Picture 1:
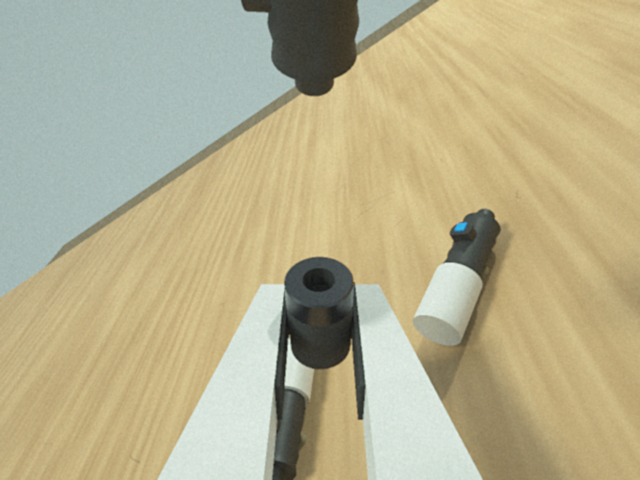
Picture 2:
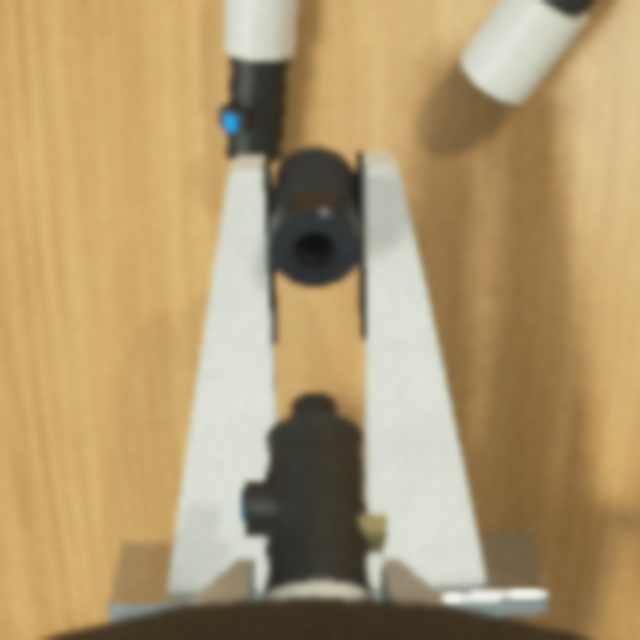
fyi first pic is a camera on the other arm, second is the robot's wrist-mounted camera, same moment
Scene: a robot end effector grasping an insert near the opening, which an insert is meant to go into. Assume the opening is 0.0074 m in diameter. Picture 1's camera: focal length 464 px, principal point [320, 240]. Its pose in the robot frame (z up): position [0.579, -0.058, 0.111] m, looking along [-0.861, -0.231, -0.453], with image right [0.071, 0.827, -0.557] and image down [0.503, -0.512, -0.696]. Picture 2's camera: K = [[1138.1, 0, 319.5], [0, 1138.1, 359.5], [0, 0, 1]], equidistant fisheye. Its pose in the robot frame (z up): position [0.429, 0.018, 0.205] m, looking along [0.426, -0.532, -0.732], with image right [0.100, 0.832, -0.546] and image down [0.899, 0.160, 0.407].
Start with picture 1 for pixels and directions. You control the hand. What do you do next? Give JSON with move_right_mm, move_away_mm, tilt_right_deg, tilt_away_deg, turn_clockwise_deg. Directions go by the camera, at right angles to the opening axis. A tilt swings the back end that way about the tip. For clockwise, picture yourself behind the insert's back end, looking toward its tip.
{"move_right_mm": -0.2, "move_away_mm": -2.7, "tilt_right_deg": 0, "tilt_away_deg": 16, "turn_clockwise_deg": 0}
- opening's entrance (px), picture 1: [318, 279]
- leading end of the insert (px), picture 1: [314, 83]
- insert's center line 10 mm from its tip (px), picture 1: [313, 28]
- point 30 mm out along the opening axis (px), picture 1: [315, 165]
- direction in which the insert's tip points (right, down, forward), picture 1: [0.00, 0.53, 0.85]
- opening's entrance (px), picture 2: [314, 250]
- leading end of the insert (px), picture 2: [314, 404]
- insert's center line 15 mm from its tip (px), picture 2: [315, 500]
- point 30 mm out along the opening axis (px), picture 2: [314, 357]
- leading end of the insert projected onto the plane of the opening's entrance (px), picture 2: [315, 236]
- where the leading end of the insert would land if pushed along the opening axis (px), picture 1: [319, 270]
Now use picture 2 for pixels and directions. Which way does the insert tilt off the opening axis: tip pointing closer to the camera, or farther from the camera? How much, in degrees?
16° closer
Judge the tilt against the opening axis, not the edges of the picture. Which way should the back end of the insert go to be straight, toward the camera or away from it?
Toward the camera, by 16°.
